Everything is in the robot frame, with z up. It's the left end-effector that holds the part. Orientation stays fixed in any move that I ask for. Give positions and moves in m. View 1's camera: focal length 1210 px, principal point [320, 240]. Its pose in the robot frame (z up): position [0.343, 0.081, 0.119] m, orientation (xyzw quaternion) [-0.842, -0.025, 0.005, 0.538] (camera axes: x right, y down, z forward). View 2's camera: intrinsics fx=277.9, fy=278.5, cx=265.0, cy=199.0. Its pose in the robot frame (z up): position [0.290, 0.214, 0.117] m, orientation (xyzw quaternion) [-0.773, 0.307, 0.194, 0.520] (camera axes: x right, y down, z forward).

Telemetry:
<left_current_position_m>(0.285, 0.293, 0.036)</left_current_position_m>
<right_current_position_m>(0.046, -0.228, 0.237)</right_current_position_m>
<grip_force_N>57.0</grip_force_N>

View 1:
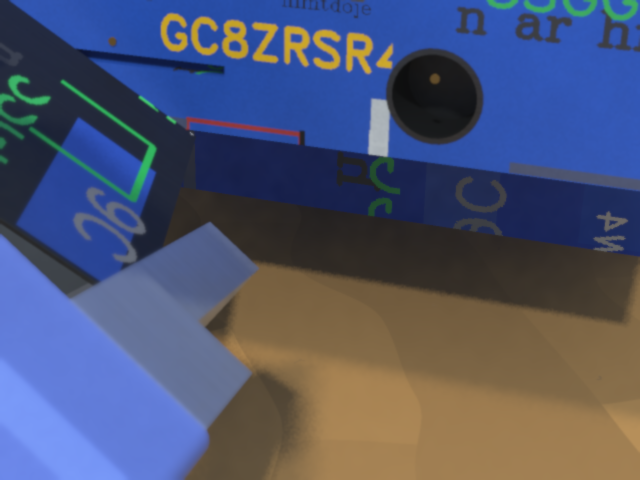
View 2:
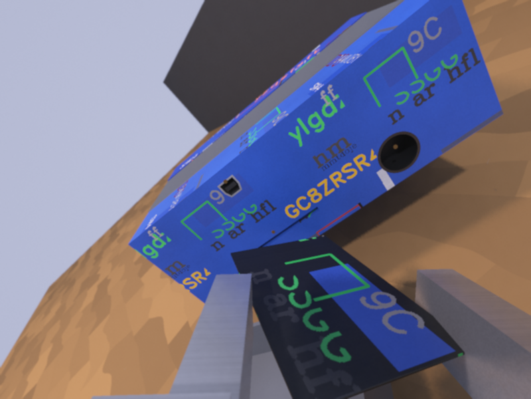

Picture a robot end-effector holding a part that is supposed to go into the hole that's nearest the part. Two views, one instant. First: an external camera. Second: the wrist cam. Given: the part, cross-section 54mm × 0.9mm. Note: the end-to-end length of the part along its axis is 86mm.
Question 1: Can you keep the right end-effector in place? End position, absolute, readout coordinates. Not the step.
(0.046, -0.228, 0.237)
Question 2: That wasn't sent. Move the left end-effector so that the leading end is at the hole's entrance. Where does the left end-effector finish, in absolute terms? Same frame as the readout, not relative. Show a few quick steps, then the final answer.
Now at (0.285, 0.293, 0.036)
Move by (0.002, 0.008, 0.000)
x: 0.285 + 0.002 = 0.287
y: 0.293 + 0.008 = 0.301
z: 0.036 + 0.000 = 0.036
Answer: (0.287, 0.301, 0.036)
